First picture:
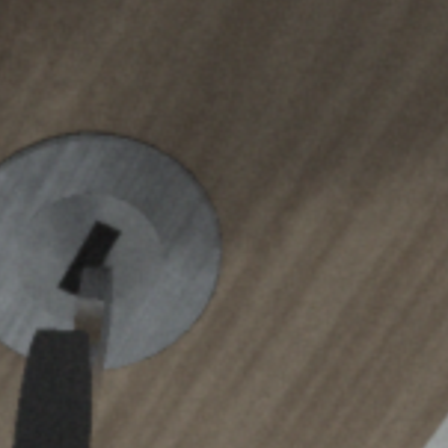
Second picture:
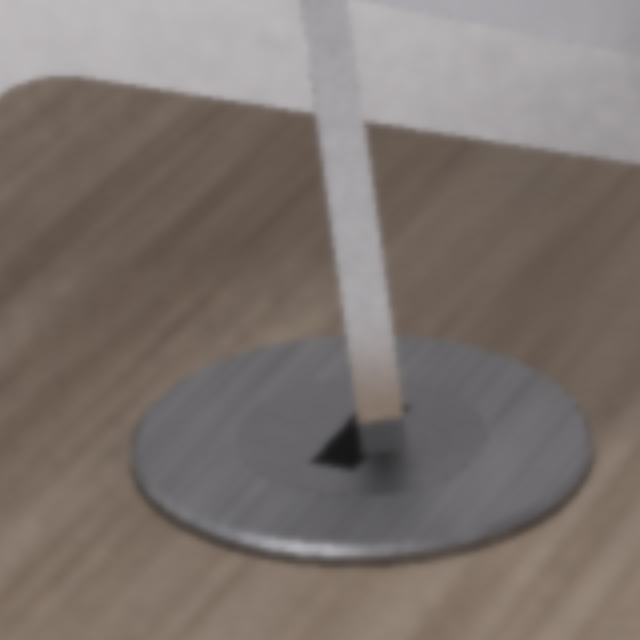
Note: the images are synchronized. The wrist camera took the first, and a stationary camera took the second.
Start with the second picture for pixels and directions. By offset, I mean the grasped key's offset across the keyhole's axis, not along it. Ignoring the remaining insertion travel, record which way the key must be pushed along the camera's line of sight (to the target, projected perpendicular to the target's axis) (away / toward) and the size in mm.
Away, 1.7 mm
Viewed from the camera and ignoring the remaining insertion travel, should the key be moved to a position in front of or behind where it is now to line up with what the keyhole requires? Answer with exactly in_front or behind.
behind
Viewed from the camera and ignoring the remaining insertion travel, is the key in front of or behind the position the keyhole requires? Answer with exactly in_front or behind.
in_front
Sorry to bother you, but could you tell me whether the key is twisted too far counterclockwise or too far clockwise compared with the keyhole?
Counterclockwise
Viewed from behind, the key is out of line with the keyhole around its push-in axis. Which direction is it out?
Counterclockwise
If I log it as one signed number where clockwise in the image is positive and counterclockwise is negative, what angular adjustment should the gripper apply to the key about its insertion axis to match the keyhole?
27°
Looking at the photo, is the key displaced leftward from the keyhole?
No
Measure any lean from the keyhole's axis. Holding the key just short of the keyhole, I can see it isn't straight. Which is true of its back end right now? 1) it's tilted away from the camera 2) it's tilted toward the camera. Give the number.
1
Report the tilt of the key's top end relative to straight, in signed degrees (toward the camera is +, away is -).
-5°
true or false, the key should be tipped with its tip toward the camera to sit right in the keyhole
false
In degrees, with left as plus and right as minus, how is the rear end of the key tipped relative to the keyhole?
+6°
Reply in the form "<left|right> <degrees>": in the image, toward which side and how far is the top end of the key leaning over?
left 6
